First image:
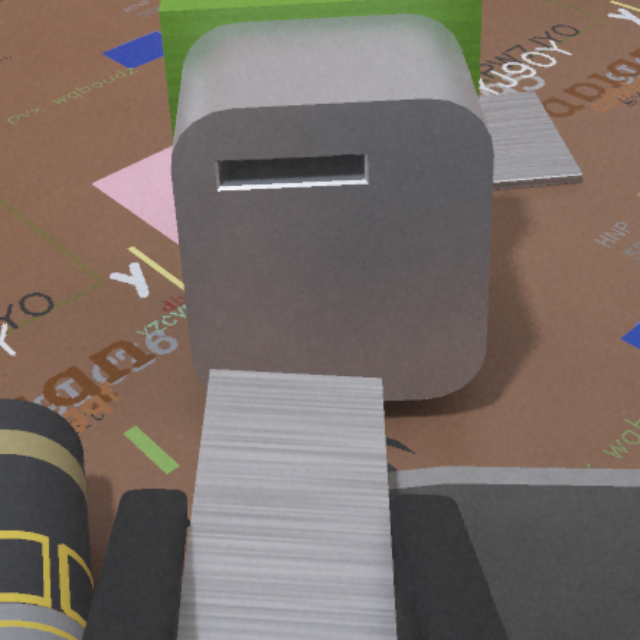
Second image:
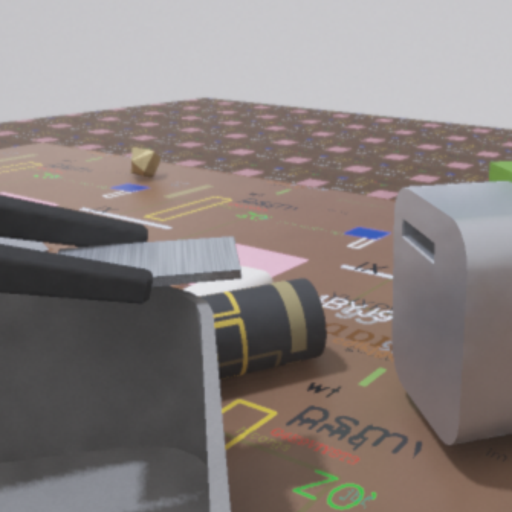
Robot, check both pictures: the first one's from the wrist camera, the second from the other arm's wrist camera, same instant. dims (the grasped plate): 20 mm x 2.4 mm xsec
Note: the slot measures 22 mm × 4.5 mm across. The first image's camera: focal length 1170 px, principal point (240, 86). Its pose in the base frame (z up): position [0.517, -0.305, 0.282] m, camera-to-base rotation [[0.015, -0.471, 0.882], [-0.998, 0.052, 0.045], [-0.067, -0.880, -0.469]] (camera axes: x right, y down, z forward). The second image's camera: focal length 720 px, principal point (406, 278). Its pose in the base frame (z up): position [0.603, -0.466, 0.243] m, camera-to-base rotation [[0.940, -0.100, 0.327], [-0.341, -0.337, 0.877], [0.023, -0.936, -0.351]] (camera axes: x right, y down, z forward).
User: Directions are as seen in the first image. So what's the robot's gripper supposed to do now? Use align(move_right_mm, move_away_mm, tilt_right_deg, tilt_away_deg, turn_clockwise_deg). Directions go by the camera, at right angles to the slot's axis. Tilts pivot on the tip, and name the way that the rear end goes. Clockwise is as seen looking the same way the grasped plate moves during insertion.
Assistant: align(0.6, -0.5, 3, 0, -4)
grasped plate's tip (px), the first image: (295, 380)
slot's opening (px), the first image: (291, 172)
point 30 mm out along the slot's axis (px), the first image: (297, 298)
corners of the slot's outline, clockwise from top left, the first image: (217, 163), (364, 155), (365, 181), (219, 188)
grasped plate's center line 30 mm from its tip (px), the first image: (287, 602)
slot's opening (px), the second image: (417, 239)
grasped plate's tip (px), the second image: (237, 256)
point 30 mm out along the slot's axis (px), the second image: (299, 250)
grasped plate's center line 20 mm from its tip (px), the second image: (147, 263)
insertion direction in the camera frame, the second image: [0.94, -0.10, 0.33]
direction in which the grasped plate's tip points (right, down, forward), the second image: [0.96, -0.09, 0.28]
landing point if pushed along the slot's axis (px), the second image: (416, 241)
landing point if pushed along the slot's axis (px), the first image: (287, 175)
